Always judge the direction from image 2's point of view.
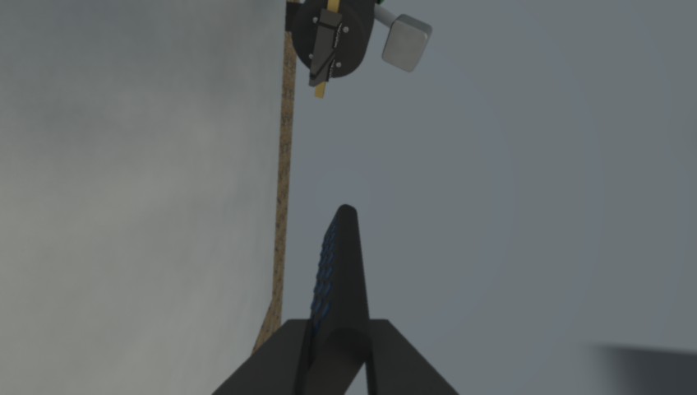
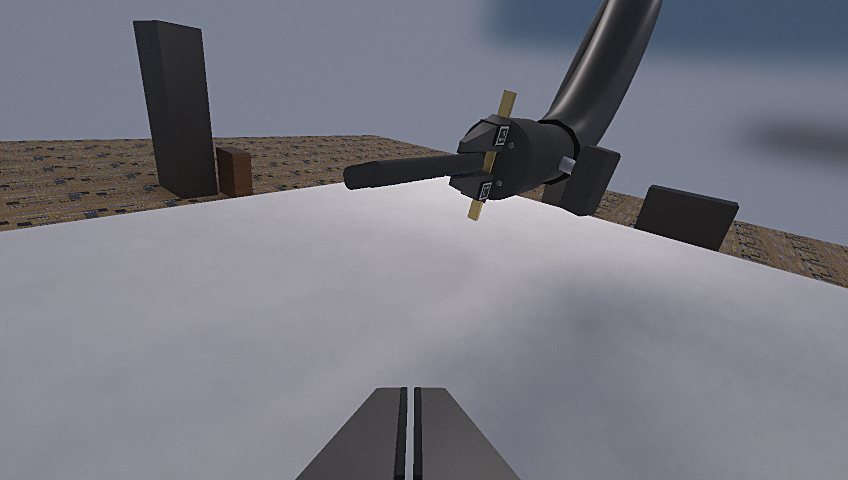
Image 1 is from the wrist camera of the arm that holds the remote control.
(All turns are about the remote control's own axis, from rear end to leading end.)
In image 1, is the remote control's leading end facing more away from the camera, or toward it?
away
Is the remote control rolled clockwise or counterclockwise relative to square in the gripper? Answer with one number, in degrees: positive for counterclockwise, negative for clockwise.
26.0
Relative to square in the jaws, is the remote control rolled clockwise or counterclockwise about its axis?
counterclockwise
